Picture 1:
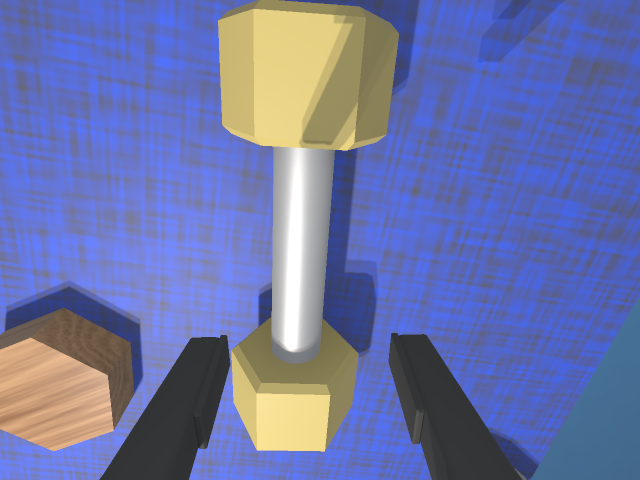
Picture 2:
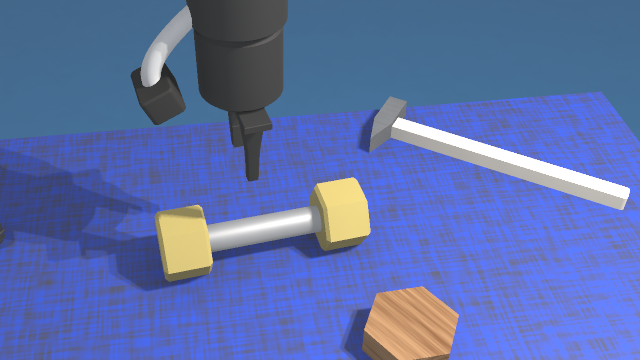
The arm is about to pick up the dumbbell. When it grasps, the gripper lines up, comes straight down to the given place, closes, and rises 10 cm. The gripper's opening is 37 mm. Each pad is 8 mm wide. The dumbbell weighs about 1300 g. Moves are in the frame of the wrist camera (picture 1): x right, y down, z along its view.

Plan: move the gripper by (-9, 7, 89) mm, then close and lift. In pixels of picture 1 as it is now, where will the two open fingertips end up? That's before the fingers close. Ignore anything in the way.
(257, 307) and (335, 306)

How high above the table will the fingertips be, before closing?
26 mm

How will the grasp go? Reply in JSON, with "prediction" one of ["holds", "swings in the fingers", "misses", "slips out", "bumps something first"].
{"prediction": "swings in the fingers"}
